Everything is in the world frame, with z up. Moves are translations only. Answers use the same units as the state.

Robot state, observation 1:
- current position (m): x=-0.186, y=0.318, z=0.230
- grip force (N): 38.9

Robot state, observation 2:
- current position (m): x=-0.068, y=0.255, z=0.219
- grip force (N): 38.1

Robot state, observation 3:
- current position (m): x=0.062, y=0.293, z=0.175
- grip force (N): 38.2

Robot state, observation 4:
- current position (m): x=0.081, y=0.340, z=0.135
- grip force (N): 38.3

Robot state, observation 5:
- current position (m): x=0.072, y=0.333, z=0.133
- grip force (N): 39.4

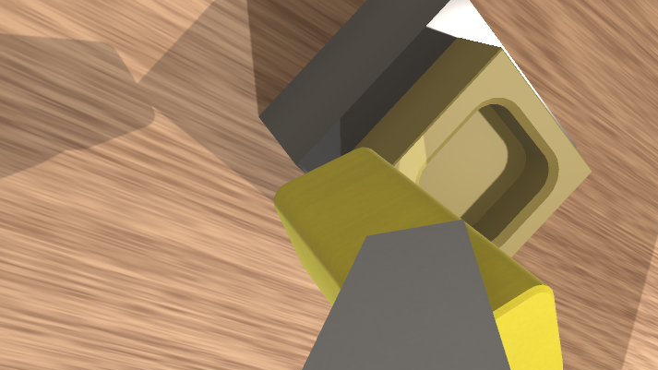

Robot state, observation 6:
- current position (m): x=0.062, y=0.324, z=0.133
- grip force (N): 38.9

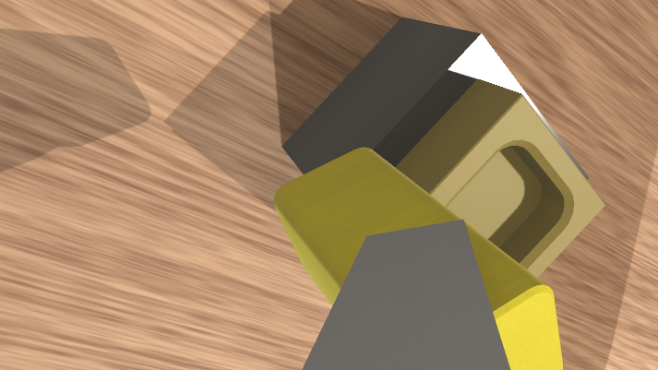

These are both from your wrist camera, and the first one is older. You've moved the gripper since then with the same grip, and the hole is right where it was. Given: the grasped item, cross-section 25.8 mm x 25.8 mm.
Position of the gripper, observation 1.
x=-0.186, y=0.318, z=0.230
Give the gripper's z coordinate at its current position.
0.133
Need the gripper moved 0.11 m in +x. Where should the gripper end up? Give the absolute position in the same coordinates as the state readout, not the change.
x=0.172, y=0.324, z=0.133
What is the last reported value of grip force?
38.9 N
